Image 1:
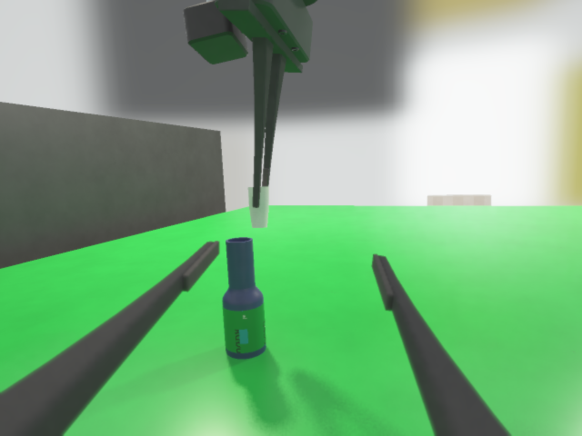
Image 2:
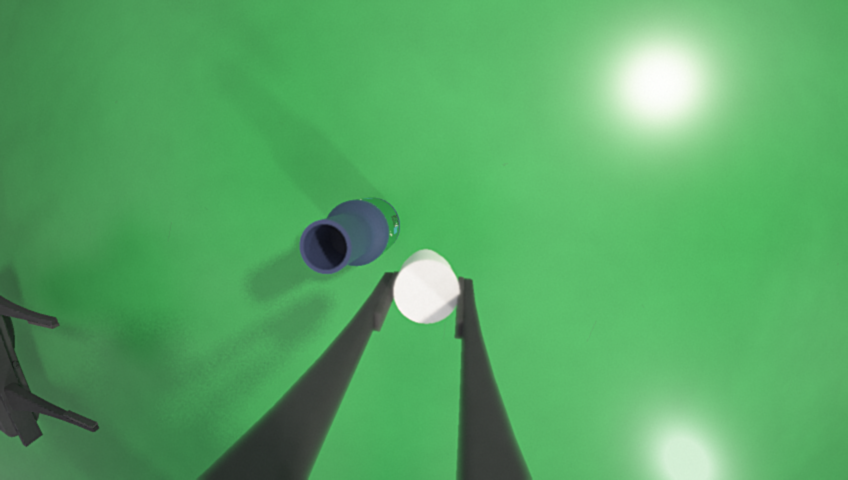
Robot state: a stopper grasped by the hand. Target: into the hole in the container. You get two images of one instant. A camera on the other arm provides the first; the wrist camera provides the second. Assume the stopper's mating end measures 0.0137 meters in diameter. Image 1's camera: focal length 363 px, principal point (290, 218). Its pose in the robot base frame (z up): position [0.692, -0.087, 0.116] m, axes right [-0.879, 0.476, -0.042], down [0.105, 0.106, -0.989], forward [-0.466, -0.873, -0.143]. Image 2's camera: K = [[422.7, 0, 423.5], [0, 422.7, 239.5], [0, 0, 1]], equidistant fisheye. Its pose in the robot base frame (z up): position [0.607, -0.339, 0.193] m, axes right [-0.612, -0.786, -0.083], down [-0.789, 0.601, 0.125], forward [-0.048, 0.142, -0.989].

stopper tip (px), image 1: (259, 227)
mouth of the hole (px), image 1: (239, 239)
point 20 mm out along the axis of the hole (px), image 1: (237, 207)
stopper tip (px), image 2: (425, 267)
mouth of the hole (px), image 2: (324, 247)
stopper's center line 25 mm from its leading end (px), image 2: (426, 289)
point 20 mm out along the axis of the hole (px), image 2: (301, 258)
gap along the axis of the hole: 2.4 mm
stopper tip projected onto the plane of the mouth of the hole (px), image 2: (426, 266)
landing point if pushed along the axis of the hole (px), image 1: (259, 230)
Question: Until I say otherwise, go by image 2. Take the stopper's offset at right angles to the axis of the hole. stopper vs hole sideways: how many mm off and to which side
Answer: 30.6 mm, right
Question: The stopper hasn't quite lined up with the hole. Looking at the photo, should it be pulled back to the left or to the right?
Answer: It should be pulled back to the left.
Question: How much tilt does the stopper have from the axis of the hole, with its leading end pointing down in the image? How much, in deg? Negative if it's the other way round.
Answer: 0
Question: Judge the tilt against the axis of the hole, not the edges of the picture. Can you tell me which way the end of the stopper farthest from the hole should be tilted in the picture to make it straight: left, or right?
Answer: Left
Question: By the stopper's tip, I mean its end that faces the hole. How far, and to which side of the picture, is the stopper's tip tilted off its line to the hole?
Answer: 5° to the left
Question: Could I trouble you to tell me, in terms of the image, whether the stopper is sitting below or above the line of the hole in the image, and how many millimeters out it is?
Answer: Below, 5.3 mm
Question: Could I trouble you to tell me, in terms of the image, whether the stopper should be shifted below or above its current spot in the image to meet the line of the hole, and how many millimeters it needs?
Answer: Above, 5.3 mm
